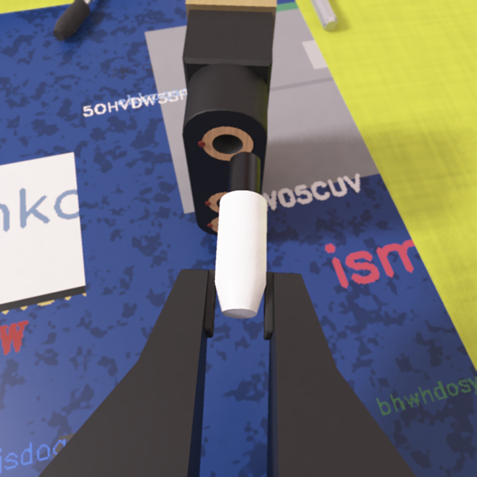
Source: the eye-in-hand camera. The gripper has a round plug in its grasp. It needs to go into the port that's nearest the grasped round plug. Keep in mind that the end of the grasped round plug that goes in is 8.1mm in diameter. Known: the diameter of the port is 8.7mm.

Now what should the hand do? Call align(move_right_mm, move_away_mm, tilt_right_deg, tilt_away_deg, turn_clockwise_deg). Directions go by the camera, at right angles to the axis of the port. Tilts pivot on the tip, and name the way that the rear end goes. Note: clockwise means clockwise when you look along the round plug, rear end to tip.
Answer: align(-5.0, 4.1, 0, 0, 0)
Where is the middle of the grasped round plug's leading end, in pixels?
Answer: (245, 158)
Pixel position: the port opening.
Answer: (227, 144)
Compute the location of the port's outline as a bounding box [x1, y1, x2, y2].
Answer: [212, 134, 243, 154]
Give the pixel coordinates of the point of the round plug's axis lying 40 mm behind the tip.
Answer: (239, 304)
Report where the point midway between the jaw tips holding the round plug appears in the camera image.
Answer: (240, 275)
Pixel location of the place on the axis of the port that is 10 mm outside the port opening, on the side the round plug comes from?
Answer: (225, 173)
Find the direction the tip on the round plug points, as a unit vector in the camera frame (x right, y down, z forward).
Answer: [0.04, -0.89, 0.46]
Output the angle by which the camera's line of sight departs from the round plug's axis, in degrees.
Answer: 52.0°
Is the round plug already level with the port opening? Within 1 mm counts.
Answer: No
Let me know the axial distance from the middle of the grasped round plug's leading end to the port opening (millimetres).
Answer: 8 mm
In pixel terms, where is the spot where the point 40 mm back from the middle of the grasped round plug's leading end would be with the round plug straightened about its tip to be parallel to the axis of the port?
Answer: (239, 304)
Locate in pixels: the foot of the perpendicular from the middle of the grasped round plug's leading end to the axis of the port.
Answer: (226, 166)
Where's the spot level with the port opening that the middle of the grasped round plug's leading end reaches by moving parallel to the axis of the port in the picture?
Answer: (246, 135)
